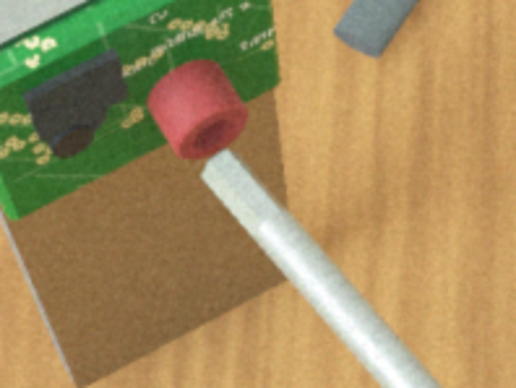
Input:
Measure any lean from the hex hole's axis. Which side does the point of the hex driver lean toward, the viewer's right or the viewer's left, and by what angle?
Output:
The viewer's left, 9°

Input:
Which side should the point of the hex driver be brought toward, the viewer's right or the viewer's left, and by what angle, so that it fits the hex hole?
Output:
The viewer's right, 9°

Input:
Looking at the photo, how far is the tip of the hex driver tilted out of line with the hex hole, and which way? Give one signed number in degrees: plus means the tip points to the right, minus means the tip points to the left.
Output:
-9°

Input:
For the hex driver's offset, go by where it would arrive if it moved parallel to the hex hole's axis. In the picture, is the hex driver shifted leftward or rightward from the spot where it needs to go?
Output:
It's shifted leftward.

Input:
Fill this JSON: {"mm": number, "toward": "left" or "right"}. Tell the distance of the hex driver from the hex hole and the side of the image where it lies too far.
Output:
{"mm": 1.3, "toward": "left"}
